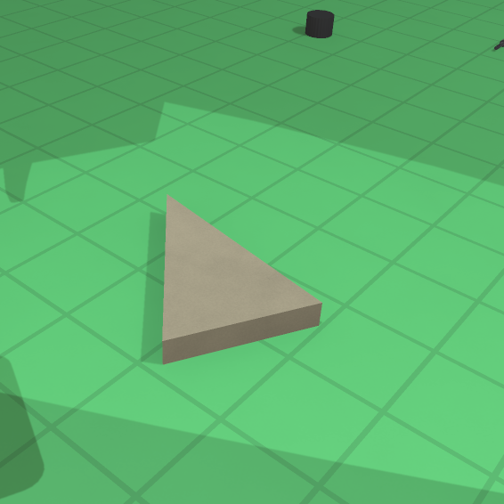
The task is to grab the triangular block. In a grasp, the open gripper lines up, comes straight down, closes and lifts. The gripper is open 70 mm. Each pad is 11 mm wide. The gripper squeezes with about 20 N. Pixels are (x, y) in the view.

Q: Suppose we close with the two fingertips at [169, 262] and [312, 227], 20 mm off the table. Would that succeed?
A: No
